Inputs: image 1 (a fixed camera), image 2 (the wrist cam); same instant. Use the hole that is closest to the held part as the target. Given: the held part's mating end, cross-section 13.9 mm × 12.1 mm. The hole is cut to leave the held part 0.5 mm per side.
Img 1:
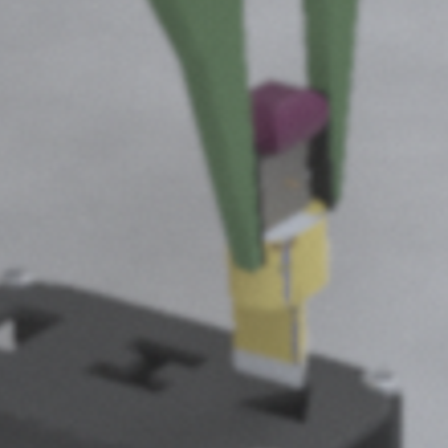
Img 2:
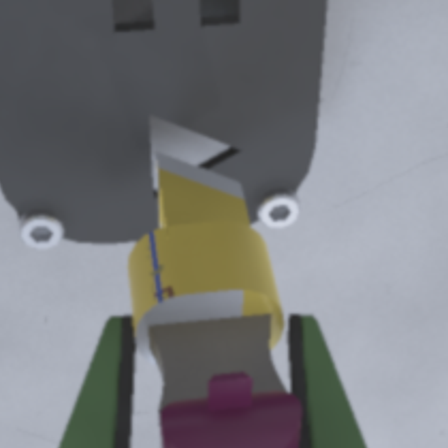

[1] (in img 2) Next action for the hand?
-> It's lined up and straight, so slide it straight in.
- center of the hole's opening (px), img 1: [283, 404]
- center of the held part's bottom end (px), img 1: [281, 370]
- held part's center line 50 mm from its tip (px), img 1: [271, 101]
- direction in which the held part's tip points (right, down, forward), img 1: [-0.03, 0.85, 0.52]
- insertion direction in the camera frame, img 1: [-0.03, 0.85, 0.52]
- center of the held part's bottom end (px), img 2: [184, 186]
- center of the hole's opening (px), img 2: [182, 155]
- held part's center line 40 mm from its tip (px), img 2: [222, 399]
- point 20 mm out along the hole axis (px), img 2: [197, 246]
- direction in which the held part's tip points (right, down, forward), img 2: [-0.14, -0.74, 0.66]
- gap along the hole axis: 6.9 mm
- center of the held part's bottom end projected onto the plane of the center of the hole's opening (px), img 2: [179, 156]
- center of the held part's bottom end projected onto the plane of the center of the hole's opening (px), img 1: [282, 405]
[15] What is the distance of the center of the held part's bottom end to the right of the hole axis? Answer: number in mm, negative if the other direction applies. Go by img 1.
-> -0.1
